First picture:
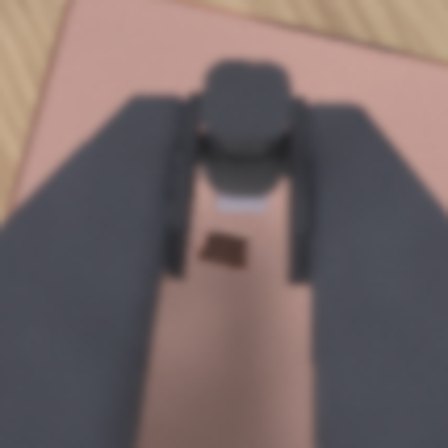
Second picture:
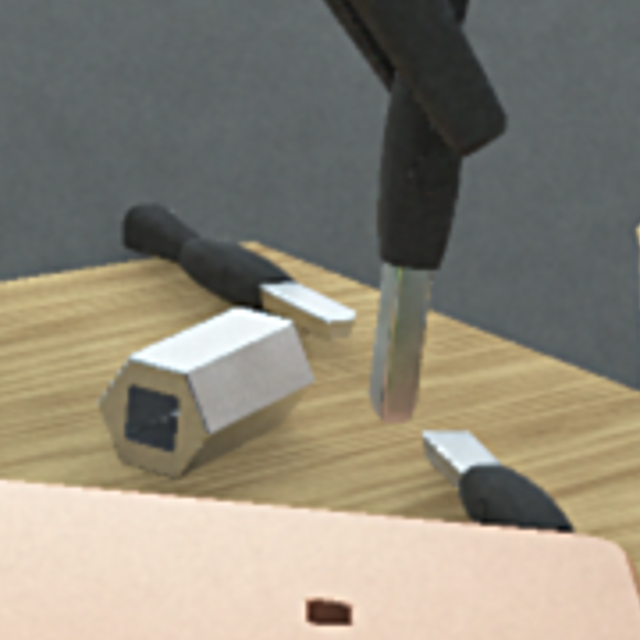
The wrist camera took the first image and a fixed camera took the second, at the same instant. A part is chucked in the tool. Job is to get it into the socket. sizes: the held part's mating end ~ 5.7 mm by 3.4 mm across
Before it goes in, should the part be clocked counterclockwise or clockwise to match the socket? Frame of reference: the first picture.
clockwise
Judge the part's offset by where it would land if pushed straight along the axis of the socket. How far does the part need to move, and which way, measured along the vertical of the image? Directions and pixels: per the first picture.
3.6 mm toward the bottom
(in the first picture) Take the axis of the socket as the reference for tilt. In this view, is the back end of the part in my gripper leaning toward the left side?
Yes
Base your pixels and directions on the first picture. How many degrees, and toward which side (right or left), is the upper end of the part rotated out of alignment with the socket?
4.0° to the left
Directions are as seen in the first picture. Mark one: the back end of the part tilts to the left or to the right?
left
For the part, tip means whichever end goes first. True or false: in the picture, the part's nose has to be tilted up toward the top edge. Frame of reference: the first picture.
True
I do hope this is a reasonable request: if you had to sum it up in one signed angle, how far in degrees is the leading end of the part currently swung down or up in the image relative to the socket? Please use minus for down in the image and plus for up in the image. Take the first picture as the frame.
-1.8°
